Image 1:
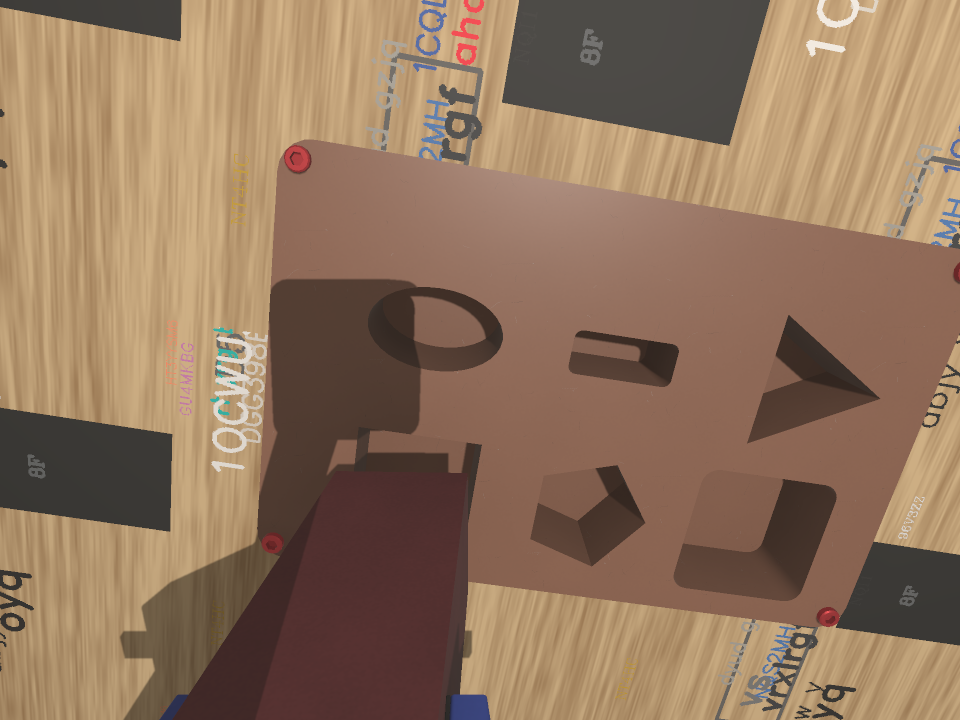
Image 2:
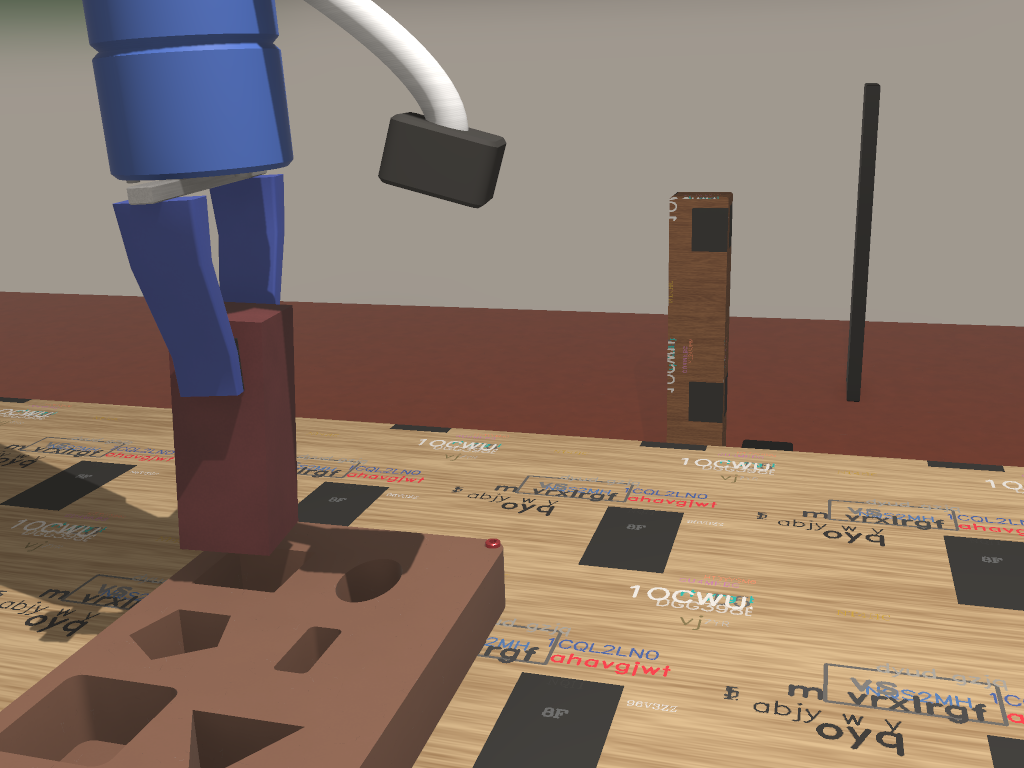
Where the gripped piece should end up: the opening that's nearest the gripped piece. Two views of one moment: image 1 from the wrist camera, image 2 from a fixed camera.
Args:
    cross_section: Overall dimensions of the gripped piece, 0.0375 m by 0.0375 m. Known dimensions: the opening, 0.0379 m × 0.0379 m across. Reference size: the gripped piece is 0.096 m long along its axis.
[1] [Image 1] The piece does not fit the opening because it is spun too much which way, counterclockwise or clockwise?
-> counterclockwise
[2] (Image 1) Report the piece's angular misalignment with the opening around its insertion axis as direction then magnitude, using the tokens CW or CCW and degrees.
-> CCW 9
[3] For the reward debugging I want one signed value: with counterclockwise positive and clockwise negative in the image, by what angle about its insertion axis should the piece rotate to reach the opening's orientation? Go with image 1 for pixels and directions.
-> -9°
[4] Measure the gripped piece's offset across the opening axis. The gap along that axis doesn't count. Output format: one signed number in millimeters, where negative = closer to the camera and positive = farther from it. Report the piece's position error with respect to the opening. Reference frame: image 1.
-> 5.2
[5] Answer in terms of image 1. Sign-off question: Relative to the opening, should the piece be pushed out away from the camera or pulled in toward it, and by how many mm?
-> In toward the camera, 5.2 mm
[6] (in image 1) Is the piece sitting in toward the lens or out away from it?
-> out
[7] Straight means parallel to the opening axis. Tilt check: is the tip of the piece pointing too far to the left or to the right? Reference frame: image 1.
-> right
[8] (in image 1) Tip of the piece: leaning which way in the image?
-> Right
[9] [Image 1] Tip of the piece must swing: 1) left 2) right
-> 1
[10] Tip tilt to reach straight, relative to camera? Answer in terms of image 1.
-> 3° toward the camera.
